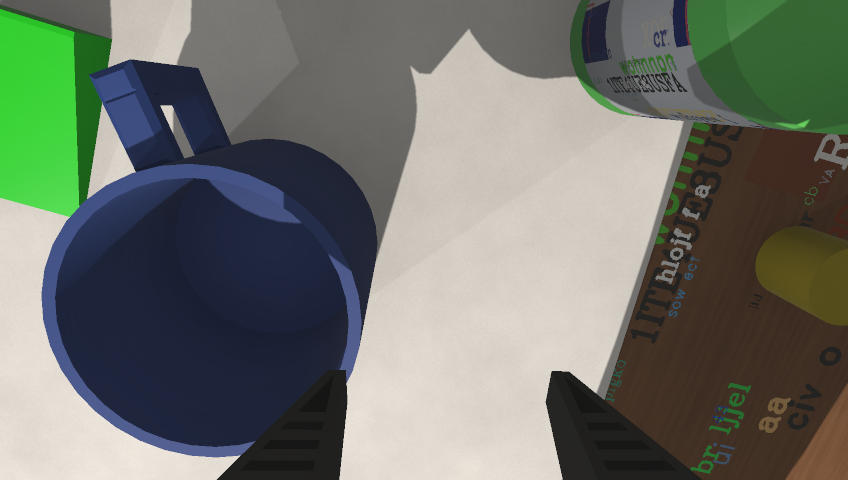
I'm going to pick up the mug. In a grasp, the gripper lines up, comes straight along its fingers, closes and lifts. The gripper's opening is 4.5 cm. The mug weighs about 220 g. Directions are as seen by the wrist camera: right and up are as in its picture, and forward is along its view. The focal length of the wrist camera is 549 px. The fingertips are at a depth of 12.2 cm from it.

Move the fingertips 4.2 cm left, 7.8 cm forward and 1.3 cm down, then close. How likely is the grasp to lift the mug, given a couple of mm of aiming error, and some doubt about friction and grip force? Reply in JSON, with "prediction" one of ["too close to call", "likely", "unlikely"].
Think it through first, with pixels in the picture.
Open fingertips: [259, 363] and [384, 364]
Their height above the table: 3.8 cm
Way in: a finger hits the mug at [217, 455].
Answer: {"prediction": "unlikely"}

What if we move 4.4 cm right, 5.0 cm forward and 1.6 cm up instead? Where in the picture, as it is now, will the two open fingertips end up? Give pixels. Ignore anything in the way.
[509, 292] and [650, 294]

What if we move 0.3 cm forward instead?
[348, 381] and [545, 382]

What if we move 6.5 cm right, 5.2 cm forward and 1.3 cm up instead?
[575, 300] and [715, 302]

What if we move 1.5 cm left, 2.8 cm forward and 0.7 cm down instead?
[305, 385] and [469, 386]

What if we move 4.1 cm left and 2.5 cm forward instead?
[206, 361] and [376, 362]
